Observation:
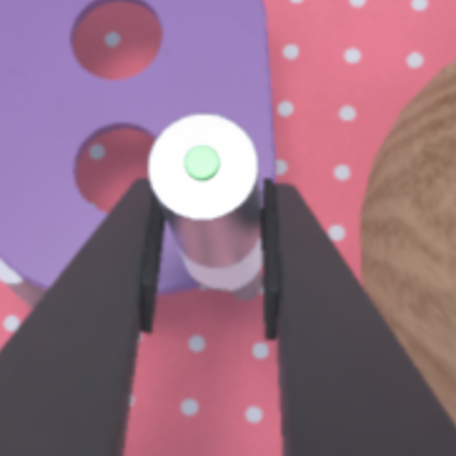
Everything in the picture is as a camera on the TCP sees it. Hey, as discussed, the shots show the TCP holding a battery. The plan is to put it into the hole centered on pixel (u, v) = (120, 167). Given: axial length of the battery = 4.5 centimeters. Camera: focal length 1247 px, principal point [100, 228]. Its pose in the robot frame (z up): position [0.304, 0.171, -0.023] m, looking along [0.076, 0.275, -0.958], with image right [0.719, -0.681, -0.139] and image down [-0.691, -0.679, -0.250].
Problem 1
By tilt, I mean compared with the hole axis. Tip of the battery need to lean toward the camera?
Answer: Yes

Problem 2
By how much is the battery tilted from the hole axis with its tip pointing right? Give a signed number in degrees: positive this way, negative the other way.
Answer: 1

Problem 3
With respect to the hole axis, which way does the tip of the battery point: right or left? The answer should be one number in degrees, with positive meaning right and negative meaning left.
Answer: 1

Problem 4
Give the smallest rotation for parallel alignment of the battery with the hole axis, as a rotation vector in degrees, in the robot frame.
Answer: [-2, 2, 0]

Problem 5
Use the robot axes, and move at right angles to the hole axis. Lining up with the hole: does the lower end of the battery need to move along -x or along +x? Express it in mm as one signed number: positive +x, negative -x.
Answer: -0.9

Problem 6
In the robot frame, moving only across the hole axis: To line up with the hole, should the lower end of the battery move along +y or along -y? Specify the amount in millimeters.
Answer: +y, 19.6 mm

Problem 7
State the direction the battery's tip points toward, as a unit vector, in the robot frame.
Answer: [0.03, 0.03, -1.00]

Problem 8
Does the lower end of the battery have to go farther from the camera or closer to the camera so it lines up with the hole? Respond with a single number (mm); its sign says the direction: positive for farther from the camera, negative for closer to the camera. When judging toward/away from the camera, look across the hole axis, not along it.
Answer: 17.1

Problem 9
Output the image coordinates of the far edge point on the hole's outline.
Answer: [107, 125]

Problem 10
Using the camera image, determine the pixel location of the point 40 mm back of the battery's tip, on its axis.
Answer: [205, 175]

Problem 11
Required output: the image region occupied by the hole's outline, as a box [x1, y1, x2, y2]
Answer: [73, 122, 167, 214]

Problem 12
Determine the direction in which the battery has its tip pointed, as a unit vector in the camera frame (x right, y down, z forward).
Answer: [0.14, 0.21, 0.97]

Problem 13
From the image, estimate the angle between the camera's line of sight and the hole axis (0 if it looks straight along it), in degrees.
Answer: 19°

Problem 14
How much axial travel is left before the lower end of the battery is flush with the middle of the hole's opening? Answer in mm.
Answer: 5.5 mm

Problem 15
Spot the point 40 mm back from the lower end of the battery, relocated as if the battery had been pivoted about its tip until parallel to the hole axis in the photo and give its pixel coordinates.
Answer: [205, 158]

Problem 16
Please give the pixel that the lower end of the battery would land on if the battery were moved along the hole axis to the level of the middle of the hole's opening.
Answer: [225, 260]
